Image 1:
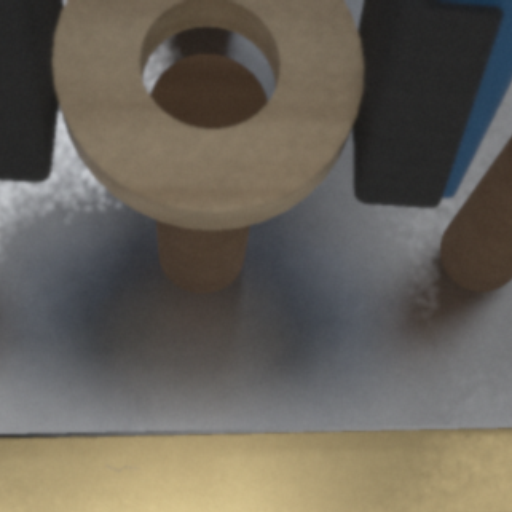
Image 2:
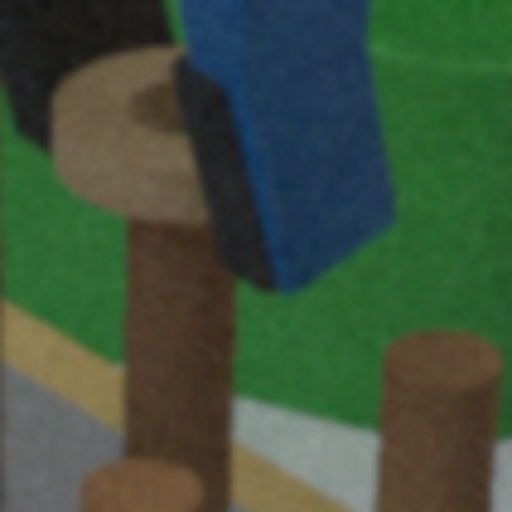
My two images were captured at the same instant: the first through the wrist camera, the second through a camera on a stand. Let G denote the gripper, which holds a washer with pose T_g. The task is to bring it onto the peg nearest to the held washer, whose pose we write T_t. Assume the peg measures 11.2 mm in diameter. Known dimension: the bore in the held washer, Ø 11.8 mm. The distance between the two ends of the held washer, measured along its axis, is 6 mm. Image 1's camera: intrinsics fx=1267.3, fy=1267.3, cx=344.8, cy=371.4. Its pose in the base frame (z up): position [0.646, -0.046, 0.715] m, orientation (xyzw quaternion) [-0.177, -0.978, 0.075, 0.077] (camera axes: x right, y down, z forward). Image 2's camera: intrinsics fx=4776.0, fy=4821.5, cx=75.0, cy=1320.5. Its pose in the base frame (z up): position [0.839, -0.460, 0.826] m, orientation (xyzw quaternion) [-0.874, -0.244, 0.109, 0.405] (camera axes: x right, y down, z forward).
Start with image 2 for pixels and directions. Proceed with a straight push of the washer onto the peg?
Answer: Yes. It's lined up and straight, so guide it straight on.
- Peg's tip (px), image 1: (208, 110)
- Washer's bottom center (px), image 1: (209, 88)
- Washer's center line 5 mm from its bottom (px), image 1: (210, 65)
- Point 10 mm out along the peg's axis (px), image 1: (211, 66)
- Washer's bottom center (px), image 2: (185, 161)
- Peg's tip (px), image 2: (182, 212)
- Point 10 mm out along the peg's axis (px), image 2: (185, 118)
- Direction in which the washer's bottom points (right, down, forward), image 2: [-0.01, 0.76, 0.65]
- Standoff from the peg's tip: 5.5 mm
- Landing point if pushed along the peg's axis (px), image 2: (184, 212)
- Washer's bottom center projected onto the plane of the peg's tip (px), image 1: (208, 111)
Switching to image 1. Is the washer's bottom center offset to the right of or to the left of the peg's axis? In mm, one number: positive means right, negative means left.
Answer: -0.1
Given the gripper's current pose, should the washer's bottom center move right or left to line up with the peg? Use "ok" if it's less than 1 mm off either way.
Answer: ok
